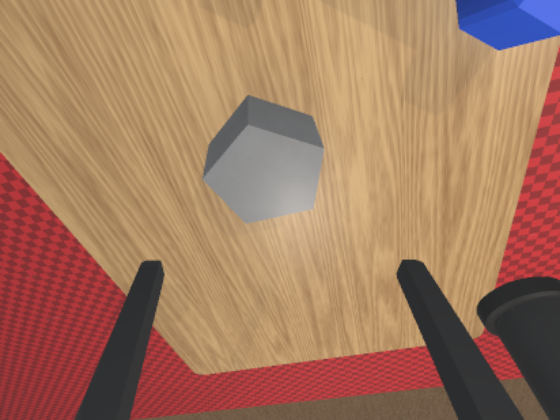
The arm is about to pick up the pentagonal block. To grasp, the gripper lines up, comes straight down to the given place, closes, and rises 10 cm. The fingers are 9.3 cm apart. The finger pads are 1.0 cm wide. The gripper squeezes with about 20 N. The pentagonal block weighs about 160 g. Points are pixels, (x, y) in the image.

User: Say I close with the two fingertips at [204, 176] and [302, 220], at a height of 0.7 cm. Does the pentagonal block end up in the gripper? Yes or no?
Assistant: No
